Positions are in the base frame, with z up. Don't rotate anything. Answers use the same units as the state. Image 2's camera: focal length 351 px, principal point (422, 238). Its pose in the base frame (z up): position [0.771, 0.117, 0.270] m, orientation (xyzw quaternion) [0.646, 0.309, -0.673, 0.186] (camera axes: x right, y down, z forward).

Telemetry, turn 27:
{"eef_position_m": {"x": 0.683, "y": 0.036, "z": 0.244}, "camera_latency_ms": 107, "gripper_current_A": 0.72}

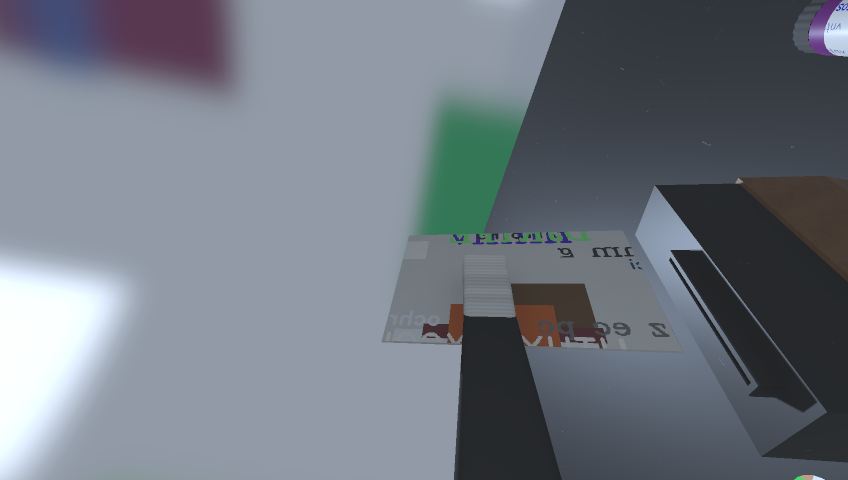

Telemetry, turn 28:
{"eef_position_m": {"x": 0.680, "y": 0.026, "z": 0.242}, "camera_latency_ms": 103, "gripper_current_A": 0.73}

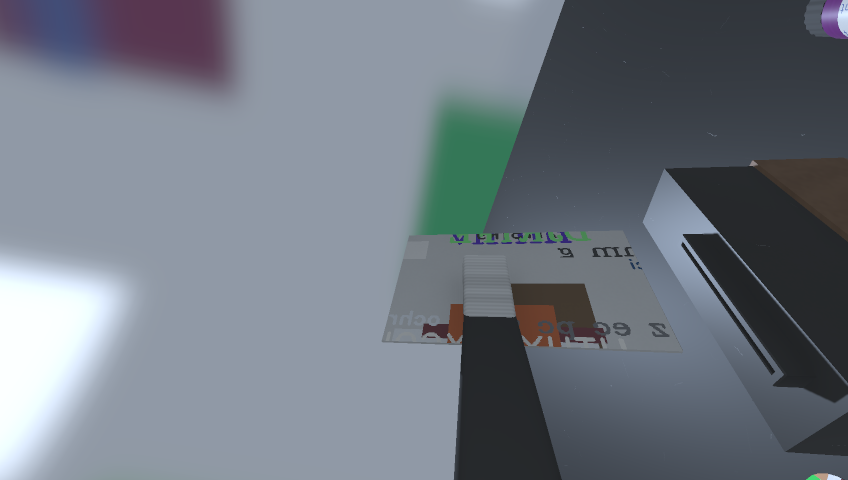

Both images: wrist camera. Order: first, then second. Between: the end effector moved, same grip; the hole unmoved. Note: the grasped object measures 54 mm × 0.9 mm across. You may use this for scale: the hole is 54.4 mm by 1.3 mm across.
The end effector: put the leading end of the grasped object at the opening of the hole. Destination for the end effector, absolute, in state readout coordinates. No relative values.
{"x": 0.680, "y": 0.024, "z": 0.216}
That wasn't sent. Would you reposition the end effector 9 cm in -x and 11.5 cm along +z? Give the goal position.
{"x": 0.590, "y": 0.026, "z": 0.357}
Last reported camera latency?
103 ms
